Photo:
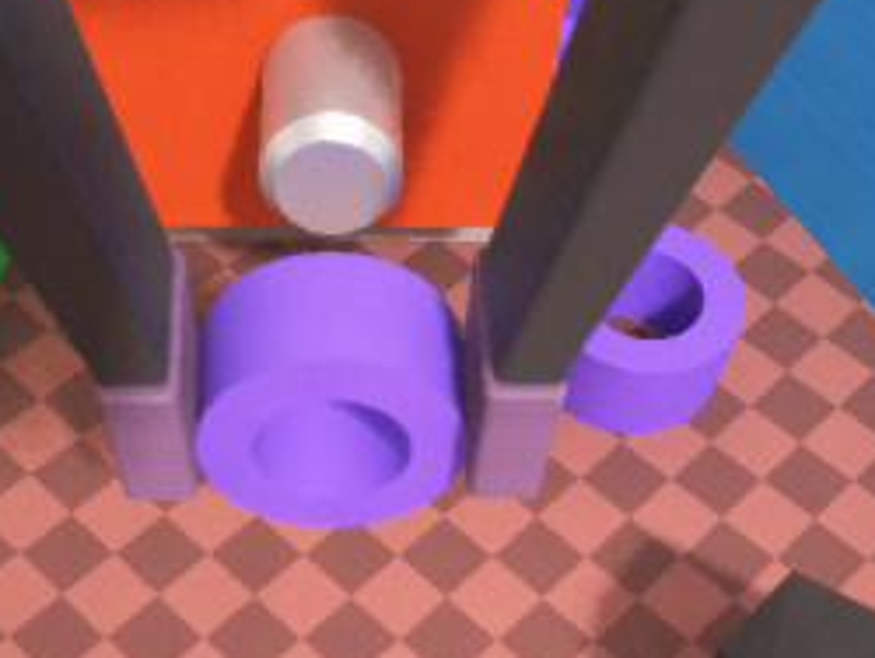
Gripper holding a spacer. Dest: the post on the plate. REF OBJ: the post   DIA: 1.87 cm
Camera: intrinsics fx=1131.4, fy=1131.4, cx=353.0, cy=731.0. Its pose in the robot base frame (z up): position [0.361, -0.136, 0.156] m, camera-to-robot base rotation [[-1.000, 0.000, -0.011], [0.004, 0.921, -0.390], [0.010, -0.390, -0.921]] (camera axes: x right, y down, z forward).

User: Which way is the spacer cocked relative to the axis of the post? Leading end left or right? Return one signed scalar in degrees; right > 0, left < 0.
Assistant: -0.7
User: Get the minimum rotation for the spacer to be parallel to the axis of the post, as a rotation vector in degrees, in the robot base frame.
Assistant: [0, 0, -1]
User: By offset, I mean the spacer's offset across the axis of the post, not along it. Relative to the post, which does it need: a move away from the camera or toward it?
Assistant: toward
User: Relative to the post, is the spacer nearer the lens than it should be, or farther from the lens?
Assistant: Farther
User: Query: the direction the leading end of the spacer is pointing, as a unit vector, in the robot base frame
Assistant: [0.01, -1.00, 0.01]
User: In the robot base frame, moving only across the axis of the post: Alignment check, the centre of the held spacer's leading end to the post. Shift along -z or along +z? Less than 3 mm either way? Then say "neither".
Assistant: +z
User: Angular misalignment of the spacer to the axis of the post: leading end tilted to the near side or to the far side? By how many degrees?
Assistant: Near side, 0.4°
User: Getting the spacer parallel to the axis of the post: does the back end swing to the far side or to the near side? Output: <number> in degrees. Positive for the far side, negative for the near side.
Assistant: -0.4
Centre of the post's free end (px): (331, 189)
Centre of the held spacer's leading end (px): (330, 351)
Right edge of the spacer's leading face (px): (460, 351)
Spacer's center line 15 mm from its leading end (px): (332, 450)
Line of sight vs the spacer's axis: 48.9°
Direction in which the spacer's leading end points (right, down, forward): [-0.02, -0.92, 0.38]
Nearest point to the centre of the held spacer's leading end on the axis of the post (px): (330, 327)
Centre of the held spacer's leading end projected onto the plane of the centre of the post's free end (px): (331, 214)
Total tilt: 0.8°
